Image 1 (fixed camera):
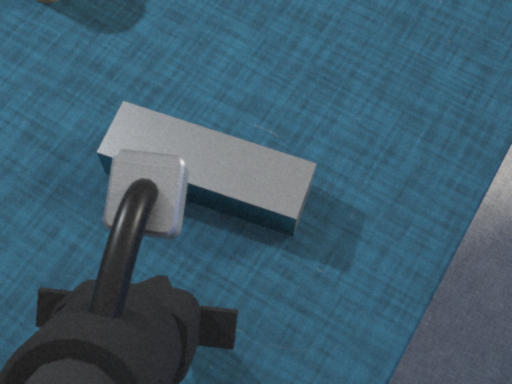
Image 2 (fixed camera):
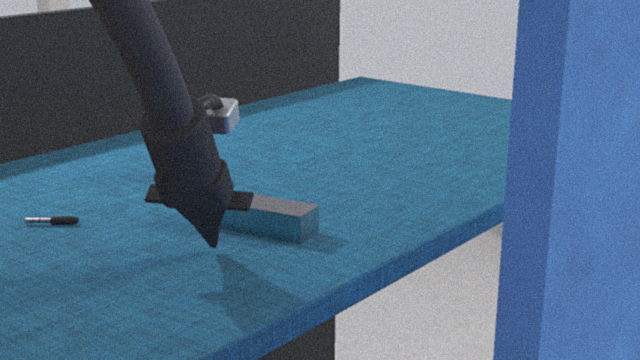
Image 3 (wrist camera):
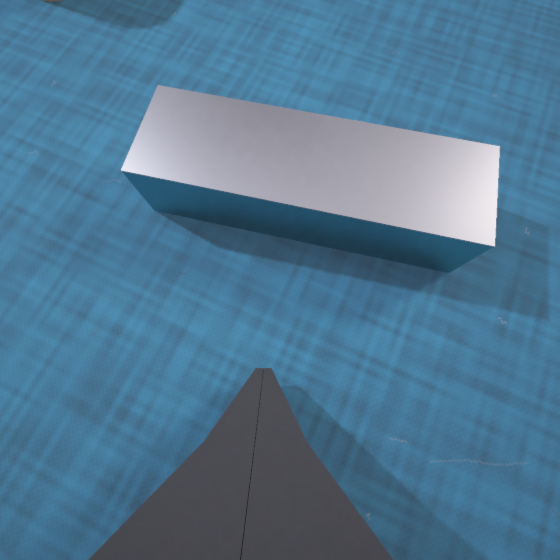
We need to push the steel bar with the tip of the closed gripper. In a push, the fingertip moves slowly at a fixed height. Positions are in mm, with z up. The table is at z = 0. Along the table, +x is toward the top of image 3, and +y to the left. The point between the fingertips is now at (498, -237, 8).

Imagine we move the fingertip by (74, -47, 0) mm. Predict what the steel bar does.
It slides, and turns counterclockwise by about 20° (seen from above).
